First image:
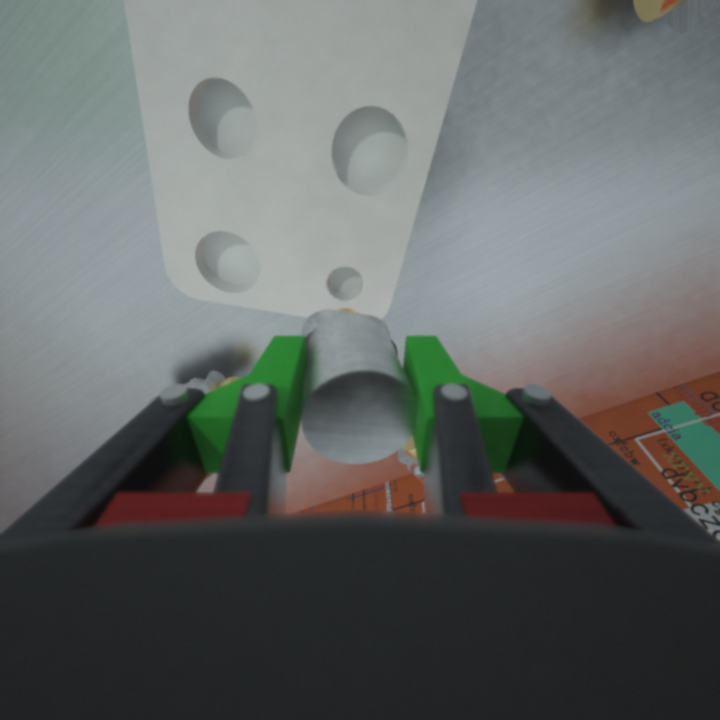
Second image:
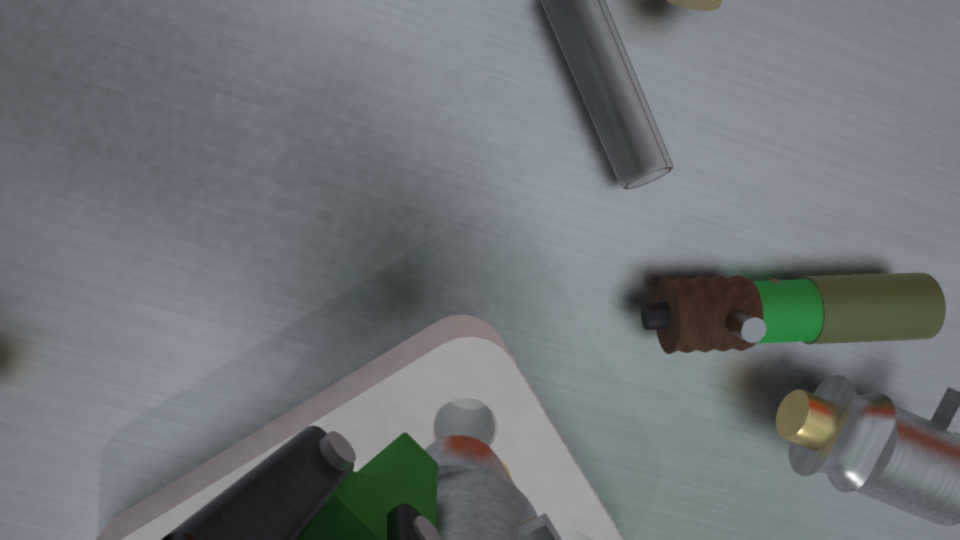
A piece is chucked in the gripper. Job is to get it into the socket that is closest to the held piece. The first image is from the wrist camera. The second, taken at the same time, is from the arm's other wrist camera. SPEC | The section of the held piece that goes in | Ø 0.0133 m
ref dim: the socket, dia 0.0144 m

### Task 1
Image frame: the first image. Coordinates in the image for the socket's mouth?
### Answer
(345, 284)
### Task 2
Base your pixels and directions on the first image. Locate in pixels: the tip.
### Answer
(344, 326)
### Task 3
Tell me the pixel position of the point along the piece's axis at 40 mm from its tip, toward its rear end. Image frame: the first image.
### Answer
(356, 395)
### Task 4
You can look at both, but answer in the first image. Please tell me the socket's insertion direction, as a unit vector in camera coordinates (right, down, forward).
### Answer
[0.00, -0.62, 0.79]
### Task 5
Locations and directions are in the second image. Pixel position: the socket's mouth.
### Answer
(464, 427)
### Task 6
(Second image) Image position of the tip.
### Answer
(478, 482)
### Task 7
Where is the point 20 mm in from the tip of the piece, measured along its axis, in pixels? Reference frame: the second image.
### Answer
(469, 535)
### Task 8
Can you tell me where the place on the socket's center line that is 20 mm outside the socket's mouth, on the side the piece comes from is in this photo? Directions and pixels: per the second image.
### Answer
(472, 462)
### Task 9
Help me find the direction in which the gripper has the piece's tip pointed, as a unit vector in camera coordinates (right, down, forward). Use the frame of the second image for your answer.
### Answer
[0.07, -0.18, 0.98]
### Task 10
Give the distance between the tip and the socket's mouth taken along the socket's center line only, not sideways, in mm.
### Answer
31 mm
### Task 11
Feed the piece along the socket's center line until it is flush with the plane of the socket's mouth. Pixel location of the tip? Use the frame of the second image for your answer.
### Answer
(464, 425)
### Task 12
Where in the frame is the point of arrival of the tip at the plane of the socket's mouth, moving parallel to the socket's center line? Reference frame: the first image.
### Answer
(346, 286)
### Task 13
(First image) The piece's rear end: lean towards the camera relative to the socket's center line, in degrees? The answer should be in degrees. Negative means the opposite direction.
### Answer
8
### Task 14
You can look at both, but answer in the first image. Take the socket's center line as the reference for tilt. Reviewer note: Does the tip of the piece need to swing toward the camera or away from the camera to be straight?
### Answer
The tip needs to swing 8° toward the camera.
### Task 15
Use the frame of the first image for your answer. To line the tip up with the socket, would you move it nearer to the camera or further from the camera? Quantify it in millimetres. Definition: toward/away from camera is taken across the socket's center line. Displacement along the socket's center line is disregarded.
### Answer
0 mm
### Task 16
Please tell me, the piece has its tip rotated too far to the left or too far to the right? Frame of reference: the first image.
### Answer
Too far to the left.
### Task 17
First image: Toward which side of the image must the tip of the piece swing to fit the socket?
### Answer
Right
